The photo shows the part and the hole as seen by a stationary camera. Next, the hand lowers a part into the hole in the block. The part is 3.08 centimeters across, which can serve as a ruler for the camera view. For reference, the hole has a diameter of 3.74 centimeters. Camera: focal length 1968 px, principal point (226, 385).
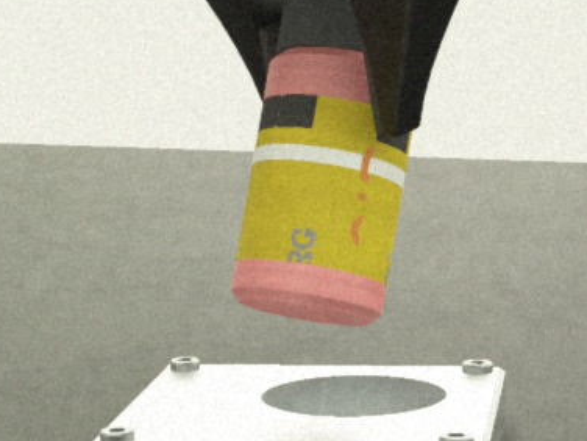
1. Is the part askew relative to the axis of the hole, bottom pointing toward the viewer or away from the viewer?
Toward
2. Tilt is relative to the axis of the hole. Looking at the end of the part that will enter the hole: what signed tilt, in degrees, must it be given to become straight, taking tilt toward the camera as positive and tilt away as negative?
-17.5°
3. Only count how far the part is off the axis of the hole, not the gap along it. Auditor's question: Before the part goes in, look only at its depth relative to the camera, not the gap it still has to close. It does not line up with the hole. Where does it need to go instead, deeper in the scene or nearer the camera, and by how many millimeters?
Nearer the camera, 5.3 mm
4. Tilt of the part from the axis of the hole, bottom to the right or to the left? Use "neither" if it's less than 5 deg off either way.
Left
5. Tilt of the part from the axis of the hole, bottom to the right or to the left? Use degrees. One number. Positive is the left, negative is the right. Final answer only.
10.7
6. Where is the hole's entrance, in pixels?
(353, 394)
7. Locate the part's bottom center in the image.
(304, 312)
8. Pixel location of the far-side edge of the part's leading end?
(301, 319)
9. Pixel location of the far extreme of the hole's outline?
(352, 374)
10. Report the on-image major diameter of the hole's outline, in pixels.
187 px
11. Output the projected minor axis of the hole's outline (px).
43 px
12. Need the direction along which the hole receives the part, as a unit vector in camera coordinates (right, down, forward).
[0.03, 0.97, 0.22]
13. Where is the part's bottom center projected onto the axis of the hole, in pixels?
(352, 316)
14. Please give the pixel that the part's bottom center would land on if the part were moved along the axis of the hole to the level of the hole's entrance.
(306, 389)
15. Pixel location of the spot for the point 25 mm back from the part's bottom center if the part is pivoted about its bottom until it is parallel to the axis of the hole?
(301, 188)
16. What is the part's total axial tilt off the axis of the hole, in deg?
20.4 deg
